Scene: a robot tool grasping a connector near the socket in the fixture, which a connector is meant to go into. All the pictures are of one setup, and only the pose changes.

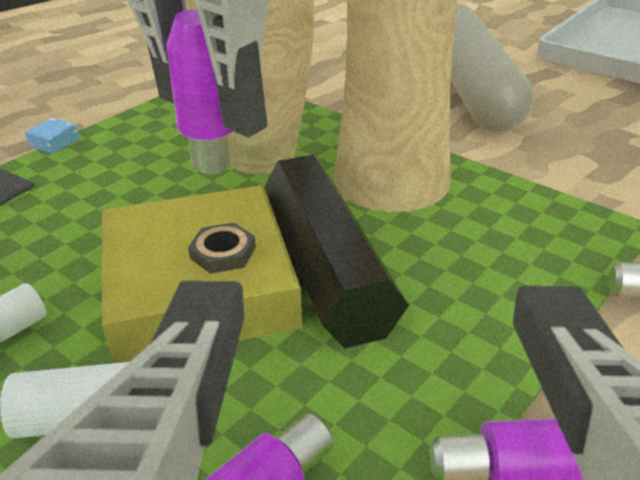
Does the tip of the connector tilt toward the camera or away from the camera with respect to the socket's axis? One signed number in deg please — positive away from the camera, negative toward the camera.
+3
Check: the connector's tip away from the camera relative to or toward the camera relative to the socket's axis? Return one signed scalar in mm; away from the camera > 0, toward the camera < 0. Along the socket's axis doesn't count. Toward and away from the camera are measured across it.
-0.1
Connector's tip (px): (211, 166)
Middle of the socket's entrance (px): (221, 241)
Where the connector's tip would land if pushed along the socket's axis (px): (221, 241)
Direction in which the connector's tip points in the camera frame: [-0.02, 0.77, 0.64]

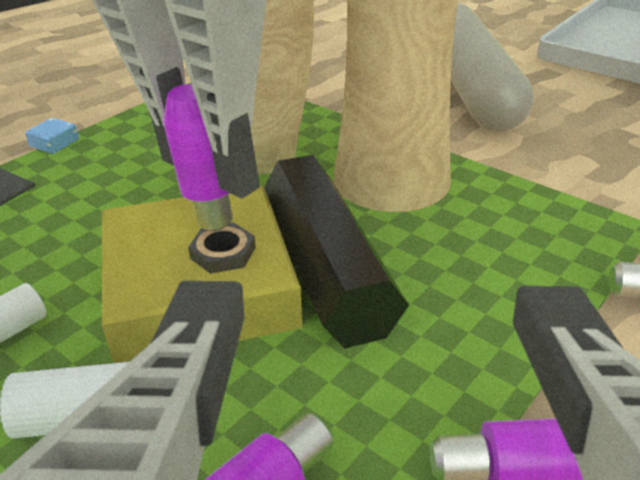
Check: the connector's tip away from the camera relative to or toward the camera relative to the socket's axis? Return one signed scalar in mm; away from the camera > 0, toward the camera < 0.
+1.3
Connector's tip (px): (216, 223)
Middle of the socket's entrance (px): (221, 241)
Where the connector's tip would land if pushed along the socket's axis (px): (218, 239)
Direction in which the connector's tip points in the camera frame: [0.08, 0.79, 0.61]

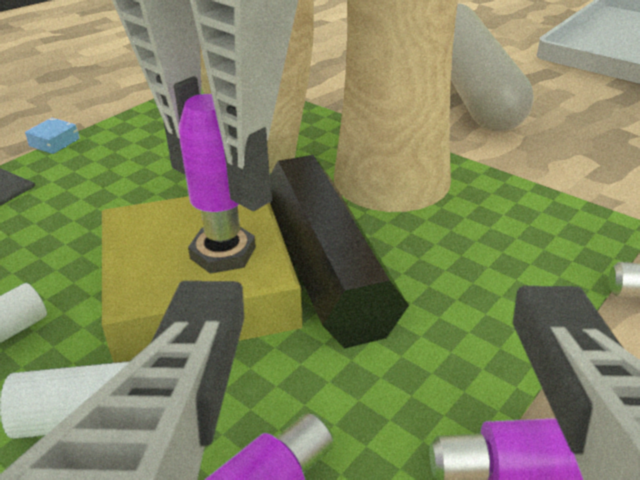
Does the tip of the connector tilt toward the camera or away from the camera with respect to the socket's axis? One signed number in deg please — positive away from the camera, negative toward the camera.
0
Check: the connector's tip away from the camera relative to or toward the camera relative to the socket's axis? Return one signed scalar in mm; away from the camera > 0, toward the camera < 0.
-1.7
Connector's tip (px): (222, 233)
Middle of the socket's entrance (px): (221, 241)
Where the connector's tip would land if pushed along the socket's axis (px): (224, 244)
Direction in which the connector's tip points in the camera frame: [0.02, 0.80, 0.61]

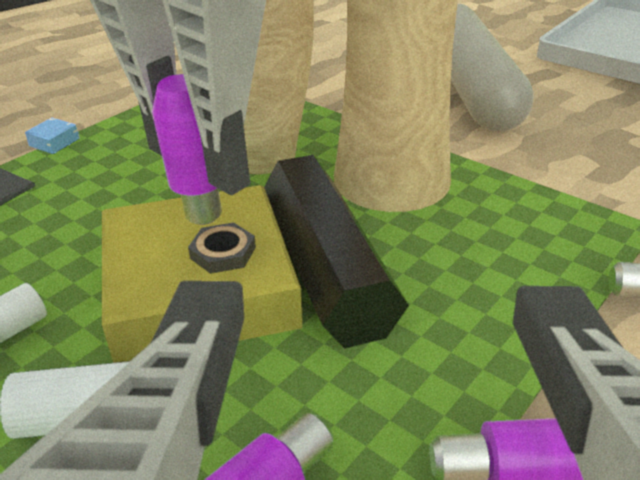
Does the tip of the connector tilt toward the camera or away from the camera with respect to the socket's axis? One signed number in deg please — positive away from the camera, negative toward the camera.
+2
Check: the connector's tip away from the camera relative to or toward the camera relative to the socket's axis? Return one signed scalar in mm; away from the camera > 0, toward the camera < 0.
-0.5
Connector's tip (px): (204, 217)
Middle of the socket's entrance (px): (221, 241)
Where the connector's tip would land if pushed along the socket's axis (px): (208, 244)
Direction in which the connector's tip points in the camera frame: [0.04, 0.77, 0.63]

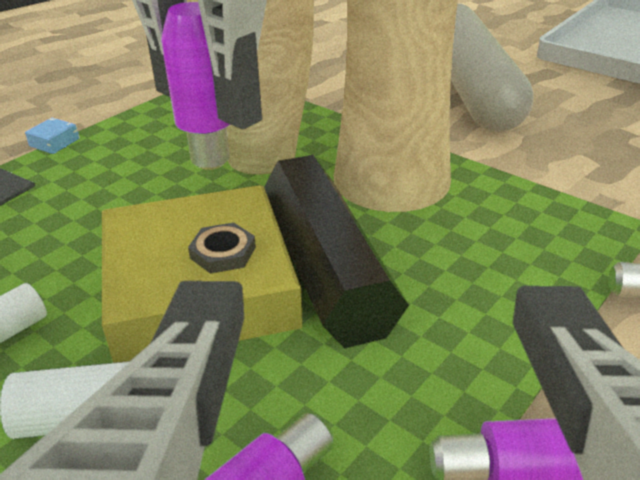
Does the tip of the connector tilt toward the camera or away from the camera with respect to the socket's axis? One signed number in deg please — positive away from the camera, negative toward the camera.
0
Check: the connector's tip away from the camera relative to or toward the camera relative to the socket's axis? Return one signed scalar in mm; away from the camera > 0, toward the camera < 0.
0.0
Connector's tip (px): (211, 162)
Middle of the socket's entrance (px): (221, 241)
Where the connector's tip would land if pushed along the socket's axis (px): (221, 241)
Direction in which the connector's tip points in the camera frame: [0.02, 0.80, 0.61]

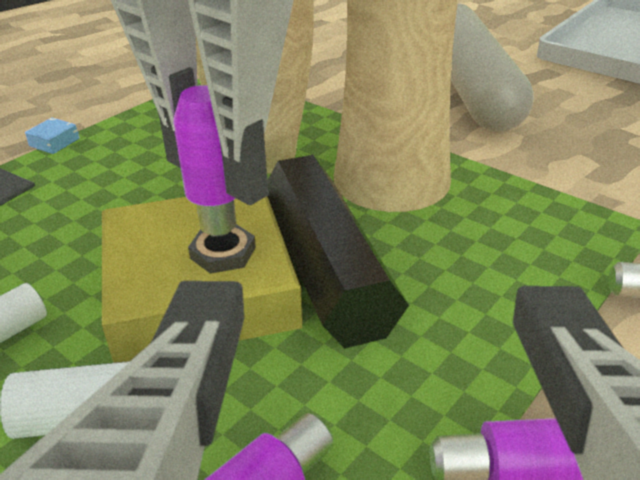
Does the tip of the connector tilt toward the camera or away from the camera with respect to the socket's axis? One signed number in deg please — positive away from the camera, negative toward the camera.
0
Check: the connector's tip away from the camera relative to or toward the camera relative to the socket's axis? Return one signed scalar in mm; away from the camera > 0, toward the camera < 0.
-3.4
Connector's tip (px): (218, 228)
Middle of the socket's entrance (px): (221, 241)
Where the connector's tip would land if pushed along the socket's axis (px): (221, 248)
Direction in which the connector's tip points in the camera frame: [0.01, 0.79, 0.61]

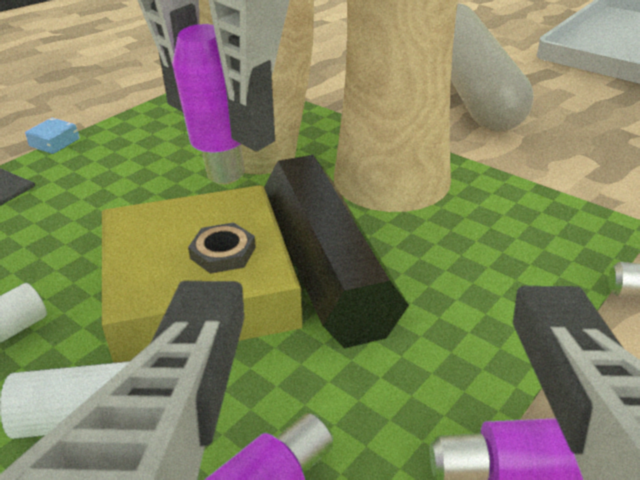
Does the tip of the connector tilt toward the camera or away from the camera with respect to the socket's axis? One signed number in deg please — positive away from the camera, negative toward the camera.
+3
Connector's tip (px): (226, 176)
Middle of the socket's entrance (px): (221, 241)
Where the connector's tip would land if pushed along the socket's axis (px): (234, 240)
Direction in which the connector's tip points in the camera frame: [0.06, 0.75, 0.66]

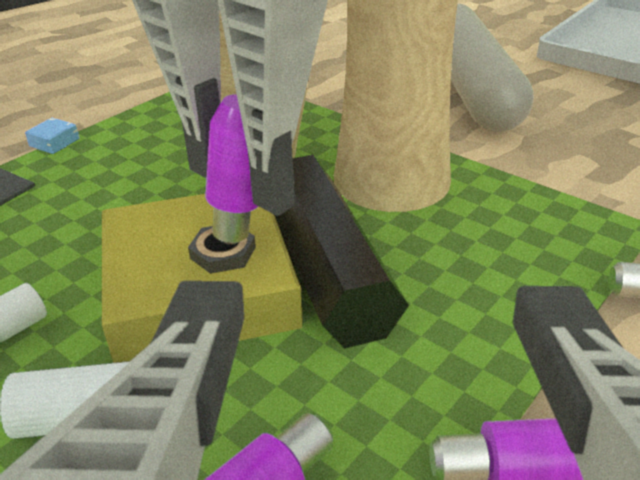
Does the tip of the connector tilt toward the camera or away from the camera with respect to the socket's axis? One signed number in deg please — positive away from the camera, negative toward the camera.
-1
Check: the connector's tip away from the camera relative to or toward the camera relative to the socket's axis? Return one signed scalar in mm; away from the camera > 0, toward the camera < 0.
-4.0
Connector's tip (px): (230, 236)
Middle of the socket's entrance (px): (221, 241)
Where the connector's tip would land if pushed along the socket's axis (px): (231, 247)
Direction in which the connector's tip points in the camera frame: [-0.15, 0.81, 0.56]
